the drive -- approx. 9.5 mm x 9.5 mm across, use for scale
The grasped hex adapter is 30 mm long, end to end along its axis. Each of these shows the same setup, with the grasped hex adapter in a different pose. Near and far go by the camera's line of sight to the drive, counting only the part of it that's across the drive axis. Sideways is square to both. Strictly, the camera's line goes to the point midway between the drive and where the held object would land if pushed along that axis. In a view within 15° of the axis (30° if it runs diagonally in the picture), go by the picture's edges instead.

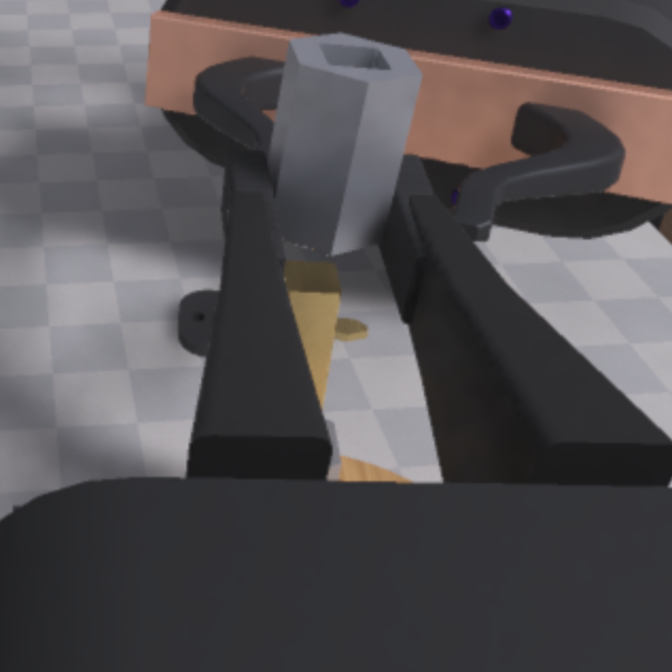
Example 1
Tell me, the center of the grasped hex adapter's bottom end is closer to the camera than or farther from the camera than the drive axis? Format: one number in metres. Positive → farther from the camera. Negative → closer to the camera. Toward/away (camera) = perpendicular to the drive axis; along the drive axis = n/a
-0.0001
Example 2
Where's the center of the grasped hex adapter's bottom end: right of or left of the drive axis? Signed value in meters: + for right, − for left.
0.0001
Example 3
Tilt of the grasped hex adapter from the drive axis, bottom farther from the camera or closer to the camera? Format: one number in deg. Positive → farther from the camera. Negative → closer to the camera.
-4
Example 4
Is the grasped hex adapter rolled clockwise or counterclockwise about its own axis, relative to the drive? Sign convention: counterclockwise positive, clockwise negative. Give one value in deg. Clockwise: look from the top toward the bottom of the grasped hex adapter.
3
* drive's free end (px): (311, 276)
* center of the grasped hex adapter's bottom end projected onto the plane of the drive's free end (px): (311, 277)
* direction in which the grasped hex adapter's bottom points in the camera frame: [-0.09, 0.88, 0.46]
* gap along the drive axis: 0.0111 m

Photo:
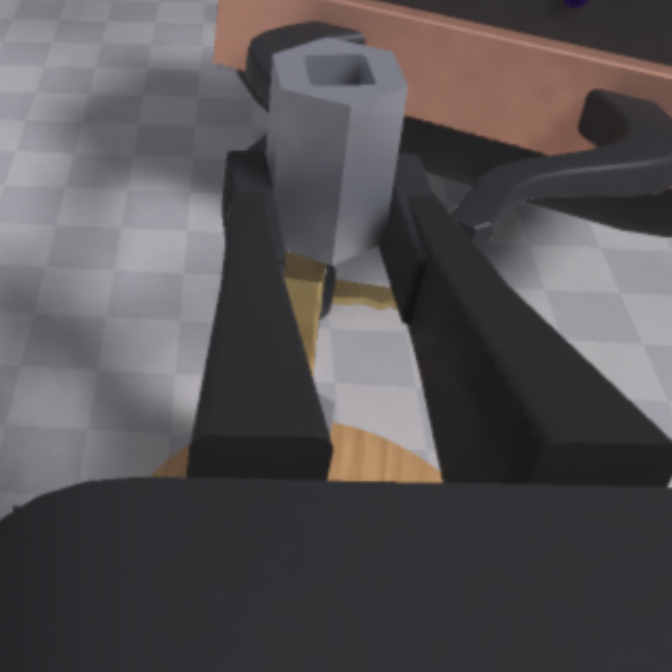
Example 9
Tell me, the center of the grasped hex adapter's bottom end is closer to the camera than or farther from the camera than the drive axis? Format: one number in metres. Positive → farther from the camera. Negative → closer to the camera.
0.0008
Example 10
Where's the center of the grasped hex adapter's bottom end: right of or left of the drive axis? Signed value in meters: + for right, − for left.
0.0034
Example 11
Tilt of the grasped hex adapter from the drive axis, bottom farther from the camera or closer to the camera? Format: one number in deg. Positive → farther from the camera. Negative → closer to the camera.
0
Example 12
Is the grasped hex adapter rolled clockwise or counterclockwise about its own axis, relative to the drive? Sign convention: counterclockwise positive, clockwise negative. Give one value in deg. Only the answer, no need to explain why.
14
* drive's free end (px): (297, 262)
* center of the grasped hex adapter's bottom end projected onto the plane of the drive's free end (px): (317, 261)
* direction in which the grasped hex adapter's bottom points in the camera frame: [0.03, 0.82, 0.58]
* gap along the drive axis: 0.0078 m

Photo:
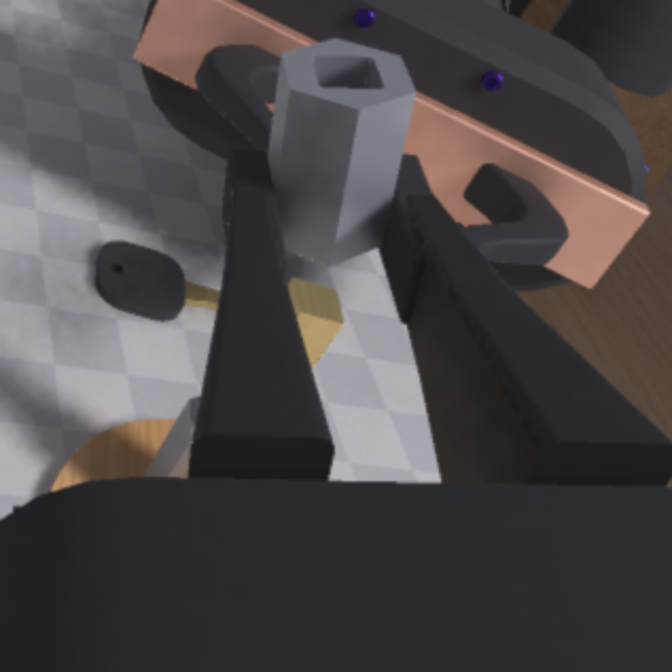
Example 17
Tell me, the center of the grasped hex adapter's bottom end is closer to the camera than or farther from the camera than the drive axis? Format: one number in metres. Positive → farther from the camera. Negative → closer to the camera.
-0.0078
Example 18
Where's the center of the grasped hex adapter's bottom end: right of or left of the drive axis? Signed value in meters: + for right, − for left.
-0.0067
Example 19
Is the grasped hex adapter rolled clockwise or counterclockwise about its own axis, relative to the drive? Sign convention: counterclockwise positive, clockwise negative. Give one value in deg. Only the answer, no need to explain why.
0
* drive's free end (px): (318, 300)
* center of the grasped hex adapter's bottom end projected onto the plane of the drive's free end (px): (273, 300)
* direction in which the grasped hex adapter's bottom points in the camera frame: [-0.02, 0.81, 0.59]
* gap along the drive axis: 0.0184 m
